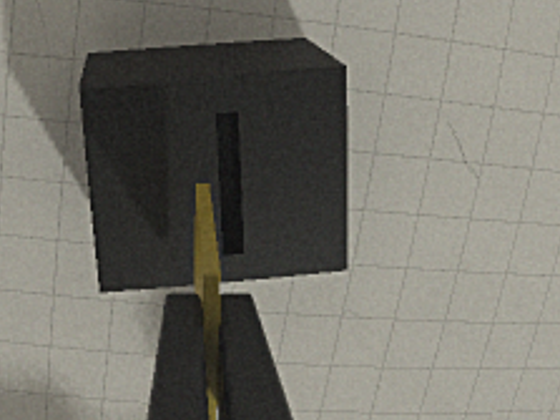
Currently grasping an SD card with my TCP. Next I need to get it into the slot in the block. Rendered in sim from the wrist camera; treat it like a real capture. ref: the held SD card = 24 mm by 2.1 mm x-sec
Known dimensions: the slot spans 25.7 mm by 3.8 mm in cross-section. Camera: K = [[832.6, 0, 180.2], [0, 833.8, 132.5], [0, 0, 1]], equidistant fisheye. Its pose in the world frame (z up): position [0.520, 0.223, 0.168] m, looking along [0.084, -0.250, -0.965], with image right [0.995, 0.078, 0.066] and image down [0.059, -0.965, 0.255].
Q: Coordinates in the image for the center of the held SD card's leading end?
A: (201, 252)
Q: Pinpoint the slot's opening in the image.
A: (230, 185)
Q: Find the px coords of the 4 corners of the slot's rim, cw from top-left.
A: (215, 113), (238, 111), (244, 253), (222, 255)
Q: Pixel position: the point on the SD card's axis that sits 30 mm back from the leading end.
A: (209, 349)
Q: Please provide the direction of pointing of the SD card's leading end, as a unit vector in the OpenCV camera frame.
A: [-0.01, -0.28, 0.96]
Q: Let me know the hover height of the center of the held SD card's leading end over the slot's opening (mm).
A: 10.4 mm
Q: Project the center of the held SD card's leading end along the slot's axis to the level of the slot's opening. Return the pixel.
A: (195, 229)
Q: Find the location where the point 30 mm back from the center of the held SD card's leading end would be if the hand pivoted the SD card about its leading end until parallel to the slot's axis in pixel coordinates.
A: (221, 343)
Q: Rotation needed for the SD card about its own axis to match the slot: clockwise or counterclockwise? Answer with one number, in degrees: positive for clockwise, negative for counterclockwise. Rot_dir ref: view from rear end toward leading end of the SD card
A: -4
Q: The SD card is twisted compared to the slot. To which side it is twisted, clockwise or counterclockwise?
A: Clockwise
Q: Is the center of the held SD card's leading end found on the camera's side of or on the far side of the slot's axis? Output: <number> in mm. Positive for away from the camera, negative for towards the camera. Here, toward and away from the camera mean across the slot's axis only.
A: 5.9
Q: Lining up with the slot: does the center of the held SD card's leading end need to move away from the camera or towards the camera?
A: towards
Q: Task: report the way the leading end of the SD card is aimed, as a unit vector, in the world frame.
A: [0.05, 0.03, -1.00]
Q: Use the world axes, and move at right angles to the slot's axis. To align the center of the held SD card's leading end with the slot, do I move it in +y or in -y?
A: +y
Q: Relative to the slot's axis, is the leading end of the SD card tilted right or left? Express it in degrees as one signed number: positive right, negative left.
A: 3
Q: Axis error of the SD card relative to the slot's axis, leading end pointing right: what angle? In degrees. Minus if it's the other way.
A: 3
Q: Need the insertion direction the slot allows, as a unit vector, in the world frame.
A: [0.00, 0.00, -1.00]
